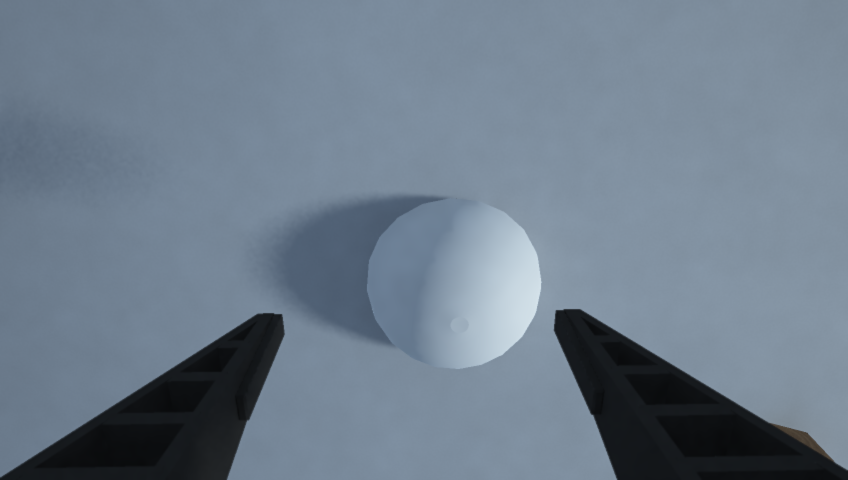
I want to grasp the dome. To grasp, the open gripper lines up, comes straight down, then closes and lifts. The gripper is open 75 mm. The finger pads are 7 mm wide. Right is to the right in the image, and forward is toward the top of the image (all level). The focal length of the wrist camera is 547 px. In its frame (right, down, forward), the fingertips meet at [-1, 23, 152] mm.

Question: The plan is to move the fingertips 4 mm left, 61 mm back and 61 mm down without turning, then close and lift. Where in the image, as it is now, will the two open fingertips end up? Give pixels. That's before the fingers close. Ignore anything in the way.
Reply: [319, 373] and [497, 371]

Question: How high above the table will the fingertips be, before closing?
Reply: 20 mm

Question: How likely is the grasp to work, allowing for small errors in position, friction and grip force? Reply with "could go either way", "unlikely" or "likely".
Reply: unlikely

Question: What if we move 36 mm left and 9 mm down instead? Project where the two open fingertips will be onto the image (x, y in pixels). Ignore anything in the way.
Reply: [168, 307] and [425, 303]
